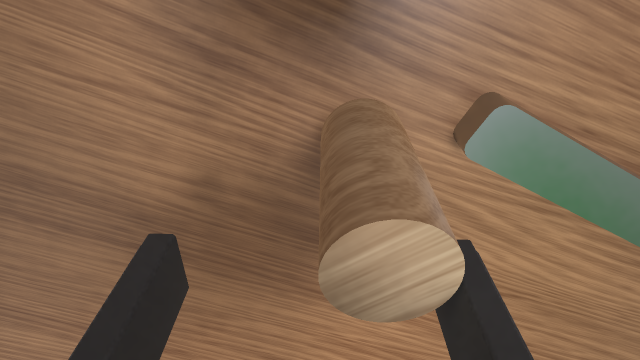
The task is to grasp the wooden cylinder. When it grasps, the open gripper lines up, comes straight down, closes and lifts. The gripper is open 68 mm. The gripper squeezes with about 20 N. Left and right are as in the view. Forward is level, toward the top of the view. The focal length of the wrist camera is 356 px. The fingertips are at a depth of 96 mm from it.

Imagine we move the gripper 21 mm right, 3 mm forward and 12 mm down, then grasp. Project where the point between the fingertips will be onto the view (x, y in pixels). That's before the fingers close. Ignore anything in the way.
[382, 228]

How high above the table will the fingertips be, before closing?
43 mm

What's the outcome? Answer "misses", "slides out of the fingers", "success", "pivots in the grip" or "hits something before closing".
success
